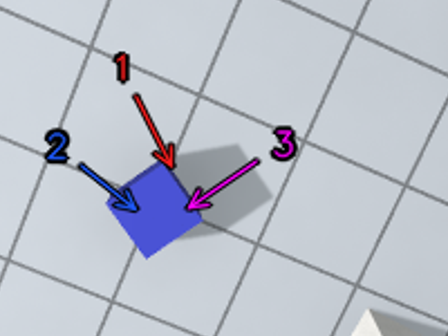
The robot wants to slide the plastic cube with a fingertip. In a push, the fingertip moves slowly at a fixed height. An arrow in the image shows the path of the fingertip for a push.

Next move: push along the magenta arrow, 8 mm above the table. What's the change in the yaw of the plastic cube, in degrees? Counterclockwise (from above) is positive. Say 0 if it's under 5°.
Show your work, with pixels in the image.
The push goes from [256, 161] to [189, 207].
In the image, it goes mostly left.
The center of mass is at [154, 206].
The push's line passes below the center of mass.
Pushing left, below the center of mass, turns it clockwise.
Answer: -28
